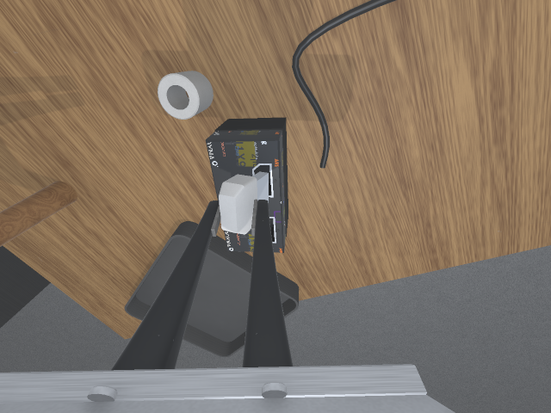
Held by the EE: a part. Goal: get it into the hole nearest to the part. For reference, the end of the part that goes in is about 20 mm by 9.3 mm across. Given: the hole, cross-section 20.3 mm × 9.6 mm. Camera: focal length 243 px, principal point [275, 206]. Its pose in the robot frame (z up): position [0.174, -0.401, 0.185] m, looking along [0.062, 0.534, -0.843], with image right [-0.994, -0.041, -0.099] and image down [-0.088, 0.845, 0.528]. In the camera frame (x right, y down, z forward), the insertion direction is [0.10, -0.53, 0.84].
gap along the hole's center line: 7 mm
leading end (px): [261, 188]
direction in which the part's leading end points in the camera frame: [0.37, -0.40, 0.84]
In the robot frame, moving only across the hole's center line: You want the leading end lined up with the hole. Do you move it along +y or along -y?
-y
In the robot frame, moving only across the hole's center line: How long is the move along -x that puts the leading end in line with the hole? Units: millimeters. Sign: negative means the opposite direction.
0
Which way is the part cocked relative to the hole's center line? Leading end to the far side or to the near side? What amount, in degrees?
1° to the far side
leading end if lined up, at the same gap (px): [261, 185]
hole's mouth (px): [262, 181]
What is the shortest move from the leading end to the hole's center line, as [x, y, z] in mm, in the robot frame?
[0.1, -1.4, 0.0]
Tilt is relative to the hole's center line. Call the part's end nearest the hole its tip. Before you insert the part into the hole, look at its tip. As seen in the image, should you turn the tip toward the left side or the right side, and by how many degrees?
The left side, 18 degrees
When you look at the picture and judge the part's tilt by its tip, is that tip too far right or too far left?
The tip is too far right.
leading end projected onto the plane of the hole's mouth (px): [262, 183]
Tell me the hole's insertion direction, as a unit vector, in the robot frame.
[0.00, 0.00, -1.00]
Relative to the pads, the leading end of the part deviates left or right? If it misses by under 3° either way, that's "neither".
right
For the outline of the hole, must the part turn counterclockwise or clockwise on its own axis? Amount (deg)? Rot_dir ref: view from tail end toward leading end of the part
2° counterclockwise
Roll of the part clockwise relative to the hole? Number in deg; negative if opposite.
2
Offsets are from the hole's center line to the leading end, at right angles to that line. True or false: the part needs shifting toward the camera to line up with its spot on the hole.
True
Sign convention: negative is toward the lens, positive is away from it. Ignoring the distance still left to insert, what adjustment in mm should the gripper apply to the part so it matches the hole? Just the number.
-1
